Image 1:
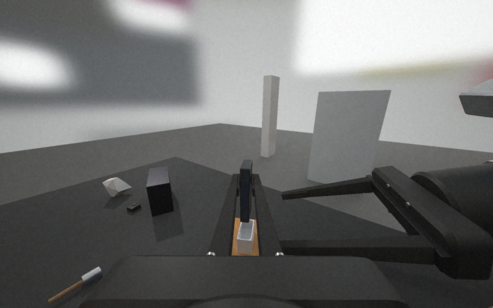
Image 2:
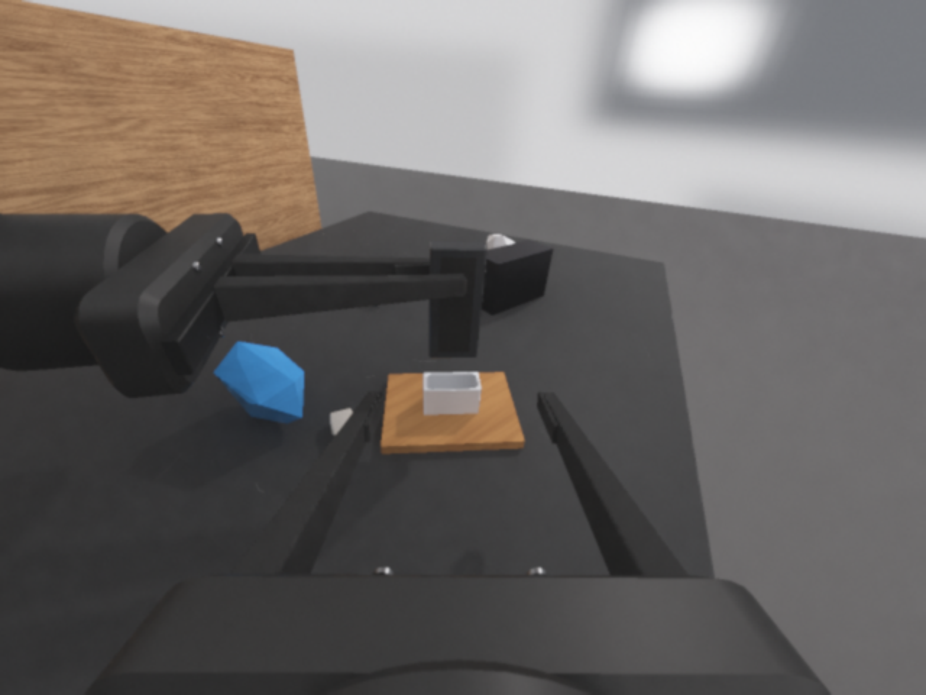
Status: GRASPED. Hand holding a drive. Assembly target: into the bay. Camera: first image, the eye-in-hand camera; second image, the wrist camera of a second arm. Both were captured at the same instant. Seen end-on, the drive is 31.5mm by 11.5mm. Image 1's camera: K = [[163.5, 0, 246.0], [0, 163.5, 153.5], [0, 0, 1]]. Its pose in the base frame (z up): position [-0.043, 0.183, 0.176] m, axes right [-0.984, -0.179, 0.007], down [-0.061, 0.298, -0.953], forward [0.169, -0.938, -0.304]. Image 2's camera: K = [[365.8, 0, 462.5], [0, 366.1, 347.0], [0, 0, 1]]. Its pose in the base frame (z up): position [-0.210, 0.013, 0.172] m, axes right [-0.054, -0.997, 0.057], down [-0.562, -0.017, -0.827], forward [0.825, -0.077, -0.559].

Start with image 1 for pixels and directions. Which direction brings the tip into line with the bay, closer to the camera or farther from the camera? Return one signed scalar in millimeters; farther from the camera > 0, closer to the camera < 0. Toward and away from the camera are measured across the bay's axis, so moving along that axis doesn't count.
0
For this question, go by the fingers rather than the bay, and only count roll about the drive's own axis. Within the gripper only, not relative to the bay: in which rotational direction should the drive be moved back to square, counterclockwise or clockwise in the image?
Counterclockwise
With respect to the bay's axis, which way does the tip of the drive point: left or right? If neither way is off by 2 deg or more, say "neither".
neither
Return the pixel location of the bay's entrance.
x=246, y=228
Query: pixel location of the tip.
x=246, y=214
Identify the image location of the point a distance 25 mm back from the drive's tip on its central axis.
x=246, y=198
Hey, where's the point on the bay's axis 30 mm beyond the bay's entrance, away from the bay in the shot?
x=246, y=210
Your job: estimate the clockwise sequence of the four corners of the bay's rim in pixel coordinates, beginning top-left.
x=242, y=219, x=253, y=220, x=250, y=239, x=238, y=238
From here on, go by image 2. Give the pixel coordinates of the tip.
x=452, y=353
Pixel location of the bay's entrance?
x=451, y=380
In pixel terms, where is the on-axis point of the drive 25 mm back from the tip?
x=454, y=321
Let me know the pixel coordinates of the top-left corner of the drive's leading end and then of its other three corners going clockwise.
x=430, y=349, x=473, y=349, x=475, y=357, x=430, y=358
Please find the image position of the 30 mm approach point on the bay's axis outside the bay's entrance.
x=453, y=345
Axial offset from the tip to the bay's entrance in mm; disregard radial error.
23 mm
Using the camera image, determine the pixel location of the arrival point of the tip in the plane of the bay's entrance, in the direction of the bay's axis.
x=451, y=380
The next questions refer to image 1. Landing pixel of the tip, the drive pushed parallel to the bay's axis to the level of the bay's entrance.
x=245, y=228
